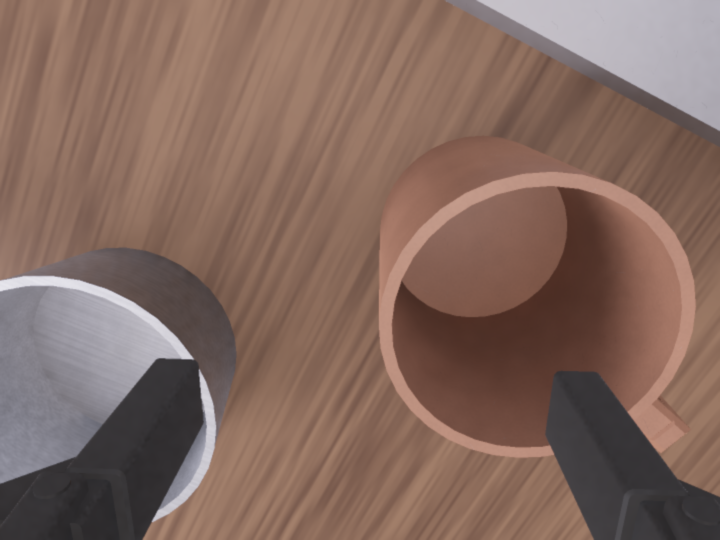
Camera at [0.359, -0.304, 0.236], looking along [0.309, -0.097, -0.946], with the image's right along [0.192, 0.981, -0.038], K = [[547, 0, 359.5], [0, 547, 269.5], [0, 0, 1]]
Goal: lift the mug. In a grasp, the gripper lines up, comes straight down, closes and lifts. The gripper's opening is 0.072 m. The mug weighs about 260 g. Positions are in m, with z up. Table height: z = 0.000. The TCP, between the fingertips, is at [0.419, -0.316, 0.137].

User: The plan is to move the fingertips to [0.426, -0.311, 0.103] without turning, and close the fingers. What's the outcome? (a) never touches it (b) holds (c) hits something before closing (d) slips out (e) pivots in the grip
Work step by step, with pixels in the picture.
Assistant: Open fingertips: [266, 344] and [532, 352]
Their height above the table: 0.103 m
Way in: clear.
Between the pads: nothing. They close 0.004 m short of it.
Answer: a
